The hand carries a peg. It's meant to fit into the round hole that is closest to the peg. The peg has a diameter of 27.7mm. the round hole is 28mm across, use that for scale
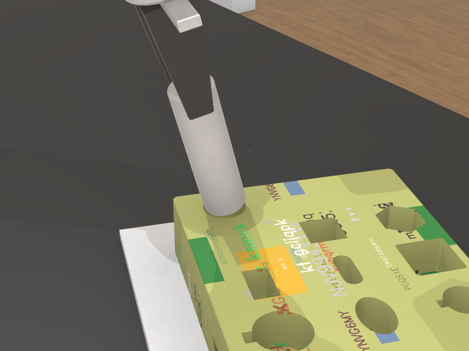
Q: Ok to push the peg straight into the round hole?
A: Not yet. Swing the peg's tail end 12 degrees to the right and 13 degrees away from the viewer, pivoting on its bottom. Move the peg 1.2 mm away from the viewer. Then slide it straight in.
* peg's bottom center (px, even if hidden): [225, 202]
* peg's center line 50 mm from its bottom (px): [208, 145]
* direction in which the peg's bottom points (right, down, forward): [0.20, 0.71, 0.68]
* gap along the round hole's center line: 3.7 mm
